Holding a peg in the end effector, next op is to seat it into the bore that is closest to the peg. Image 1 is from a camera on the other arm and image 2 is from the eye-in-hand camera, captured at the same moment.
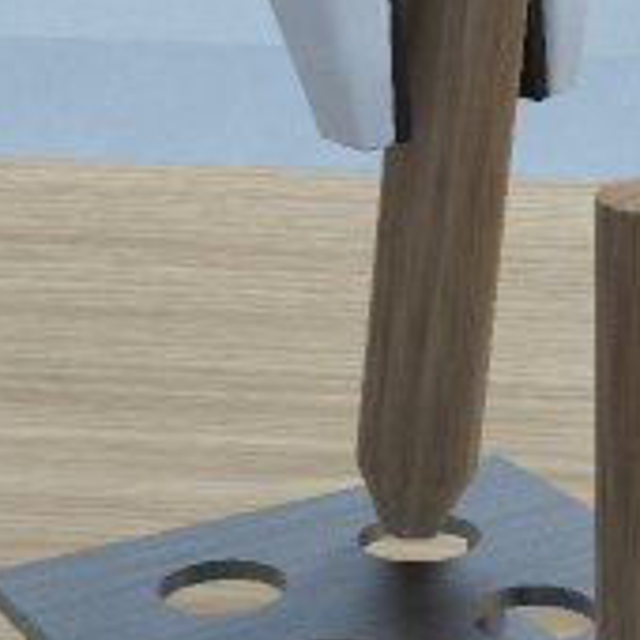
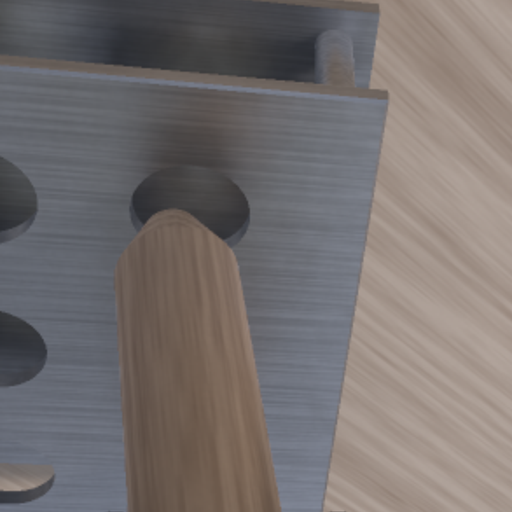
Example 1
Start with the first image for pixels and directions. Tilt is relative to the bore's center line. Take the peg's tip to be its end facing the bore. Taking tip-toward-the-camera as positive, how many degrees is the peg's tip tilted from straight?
5 degrees
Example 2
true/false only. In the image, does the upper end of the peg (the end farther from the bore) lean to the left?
false
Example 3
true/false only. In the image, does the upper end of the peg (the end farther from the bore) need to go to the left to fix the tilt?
true
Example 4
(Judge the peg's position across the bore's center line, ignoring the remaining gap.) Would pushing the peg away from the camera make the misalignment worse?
No
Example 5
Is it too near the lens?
Yes
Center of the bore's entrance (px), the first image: (419, 536)
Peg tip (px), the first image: (410, 532)
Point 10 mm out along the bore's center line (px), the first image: (417, 459)
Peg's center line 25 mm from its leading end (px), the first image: (430, 328)
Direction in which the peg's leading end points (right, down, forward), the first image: [-0.12, 0.96, 0.27]
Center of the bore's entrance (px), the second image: (190, 213)
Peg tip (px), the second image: (171, 229)
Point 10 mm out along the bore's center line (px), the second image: (184, 265)
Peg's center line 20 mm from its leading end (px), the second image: (184, 340)
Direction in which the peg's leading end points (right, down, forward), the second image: [-0.23, -0.64, 0.73]
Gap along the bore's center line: 1.6 mm
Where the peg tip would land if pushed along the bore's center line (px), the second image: (172, 221)
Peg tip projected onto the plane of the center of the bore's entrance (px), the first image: (410, 544)
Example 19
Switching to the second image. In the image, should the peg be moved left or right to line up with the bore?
Right
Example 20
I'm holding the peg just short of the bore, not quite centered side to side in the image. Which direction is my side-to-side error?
Leftward.
